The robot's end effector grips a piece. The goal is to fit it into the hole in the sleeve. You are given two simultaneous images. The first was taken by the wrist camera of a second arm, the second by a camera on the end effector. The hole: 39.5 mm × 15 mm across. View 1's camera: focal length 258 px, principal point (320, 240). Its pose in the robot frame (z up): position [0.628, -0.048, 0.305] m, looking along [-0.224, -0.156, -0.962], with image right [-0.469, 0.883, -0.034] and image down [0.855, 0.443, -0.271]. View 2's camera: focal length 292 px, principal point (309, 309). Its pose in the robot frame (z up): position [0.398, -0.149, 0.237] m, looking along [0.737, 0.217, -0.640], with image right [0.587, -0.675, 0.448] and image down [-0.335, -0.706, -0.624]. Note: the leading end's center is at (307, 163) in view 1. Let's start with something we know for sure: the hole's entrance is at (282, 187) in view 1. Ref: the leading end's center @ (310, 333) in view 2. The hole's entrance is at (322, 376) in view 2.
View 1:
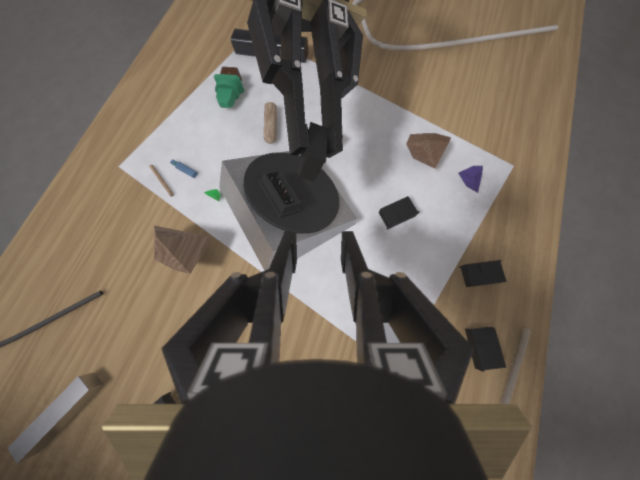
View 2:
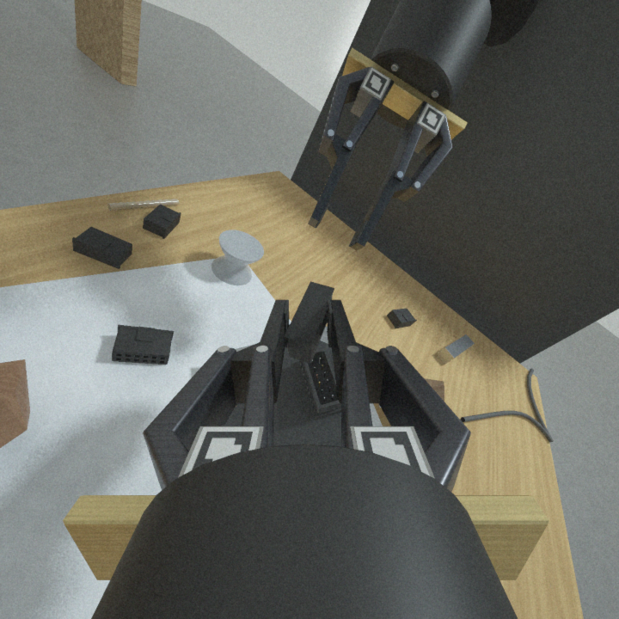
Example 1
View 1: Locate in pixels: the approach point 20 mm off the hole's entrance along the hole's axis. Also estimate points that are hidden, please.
(287, 174)
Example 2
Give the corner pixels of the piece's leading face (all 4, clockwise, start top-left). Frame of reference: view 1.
(301, 145), (316, 150), (314, 182), (297, 177)
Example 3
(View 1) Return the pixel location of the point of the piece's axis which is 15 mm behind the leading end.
(313, 149)
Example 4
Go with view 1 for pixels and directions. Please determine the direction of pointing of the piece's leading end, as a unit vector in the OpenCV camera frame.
[-0.37, 0.48, 0.80]
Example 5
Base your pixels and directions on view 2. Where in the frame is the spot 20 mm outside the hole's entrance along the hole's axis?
(323, 364)
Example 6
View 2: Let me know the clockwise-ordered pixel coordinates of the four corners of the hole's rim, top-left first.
(305, 355), (323, 350), (341, 399), (320, 405)
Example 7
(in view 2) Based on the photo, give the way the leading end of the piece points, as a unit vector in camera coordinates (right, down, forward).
[0.00, 0.58, 0.81]
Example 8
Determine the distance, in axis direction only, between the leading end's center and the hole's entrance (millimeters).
44.7
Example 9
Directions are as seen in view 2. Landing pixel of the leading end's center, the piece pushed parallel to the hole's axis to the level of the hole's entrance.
(310, 364)
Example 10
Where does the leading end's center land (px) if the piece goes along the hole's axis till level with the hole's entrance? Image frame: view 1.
(292, 195)
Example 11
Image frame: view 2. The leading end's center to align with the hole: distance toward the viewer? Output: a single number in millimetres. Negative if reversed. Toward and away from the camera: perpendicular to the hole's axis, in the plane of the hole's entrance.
9.1
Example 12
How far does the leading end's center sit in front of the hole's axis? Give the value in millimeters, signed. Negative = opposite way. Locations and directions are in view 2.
-9.1
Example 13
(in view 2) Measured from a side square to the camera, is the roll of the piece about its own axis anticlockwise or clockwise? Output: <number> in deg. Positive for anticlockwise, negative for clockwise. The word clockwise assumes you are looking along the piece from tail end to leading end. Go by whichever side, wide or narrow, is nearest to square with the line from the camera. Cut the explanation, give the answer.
-20
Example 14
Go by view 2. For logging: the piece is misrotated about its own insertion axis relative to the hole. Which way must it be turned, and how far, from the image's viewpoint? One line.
counterclockwise 36 degrees
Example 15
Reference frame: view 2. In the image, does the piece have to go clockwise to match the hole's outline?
No.
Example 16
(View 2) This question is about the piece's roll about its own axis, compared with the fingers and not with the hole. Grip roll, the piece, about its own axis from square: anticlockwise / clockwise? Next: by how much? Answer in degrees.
20° clockwise
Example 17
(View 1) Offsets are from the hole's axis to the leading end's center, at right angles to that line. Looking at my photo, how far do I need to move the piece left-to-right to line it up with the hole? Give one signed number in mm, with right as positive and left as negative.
-11.9 mm
